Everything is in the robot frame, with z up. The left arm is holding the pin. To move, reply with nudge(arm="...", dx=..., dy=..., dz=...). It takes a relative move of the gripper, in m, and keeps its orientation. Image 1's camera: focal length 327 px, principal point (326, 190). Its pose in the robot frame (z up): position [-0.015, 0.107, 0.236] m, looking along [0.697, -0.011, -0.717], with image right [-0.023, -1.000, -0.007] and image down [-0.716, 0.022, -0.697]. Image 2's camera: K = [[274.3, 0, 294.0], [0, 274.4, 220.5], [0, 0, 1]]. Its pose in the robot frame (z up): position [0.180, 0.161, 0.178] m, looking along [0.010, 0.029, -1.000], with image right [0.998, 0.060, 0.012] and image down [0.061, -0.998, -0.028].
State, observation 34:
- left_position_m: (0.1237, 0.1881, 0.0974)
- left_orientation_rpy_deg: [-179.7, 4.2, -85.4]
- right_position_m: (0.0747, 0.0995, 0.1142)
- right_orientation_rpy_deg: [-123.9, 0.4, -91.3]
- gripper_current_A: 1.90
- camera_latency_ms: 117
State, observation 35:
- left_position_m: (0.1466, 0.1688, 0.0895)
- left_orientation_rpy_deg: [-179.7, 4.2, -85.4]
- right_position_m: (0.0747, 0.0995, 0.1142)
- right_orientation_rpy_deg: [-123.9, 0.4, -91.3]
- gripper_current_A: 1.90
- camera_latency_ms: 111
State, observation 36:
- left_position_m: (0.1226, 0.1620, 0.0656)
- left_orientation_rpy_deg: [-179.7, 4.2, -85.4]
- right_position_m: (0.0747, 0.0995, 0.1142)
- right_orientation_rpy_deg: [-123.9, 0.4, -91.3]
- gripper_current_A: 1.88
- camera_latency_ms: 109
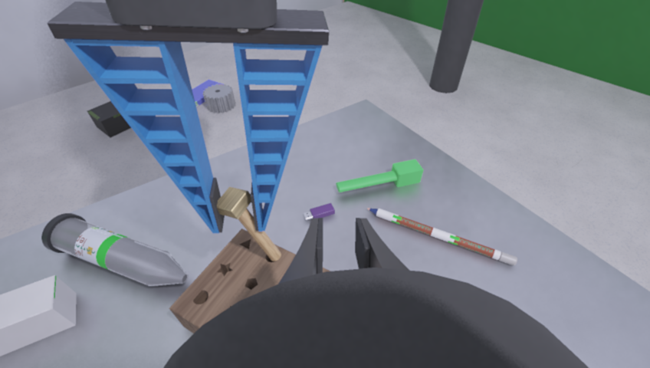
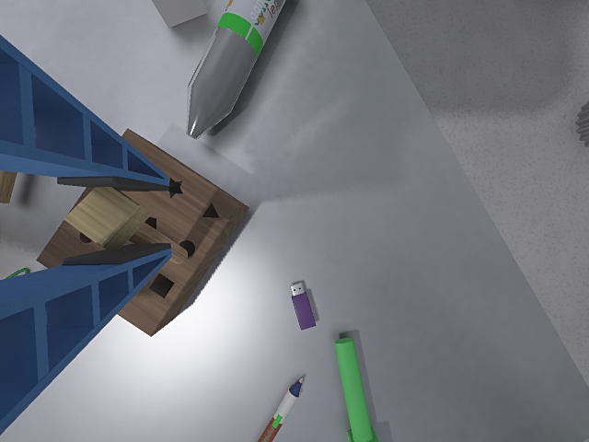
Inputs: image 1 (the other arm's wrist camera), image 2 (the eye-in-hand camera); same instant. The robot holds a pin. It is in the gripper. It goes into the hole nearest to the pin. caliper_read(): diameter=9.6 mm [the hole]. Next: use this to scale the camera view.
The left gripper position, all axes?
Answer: (0.1226, 0.1620, 0.0656)
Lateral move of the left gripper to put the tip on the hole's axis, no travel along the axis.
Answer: nudge(arm="left", dx=0.0019, dy=0.0038, dz=0.0000)
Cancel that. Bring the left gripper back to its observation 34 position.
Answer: nudge(arm="left", dx=0.0011, dy=0.0261, dz=0.0318)
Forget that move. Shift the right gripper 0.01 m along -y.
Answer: nudge(arm="right", dx=0.0000, dy=-0.0100, dz=0.0000)
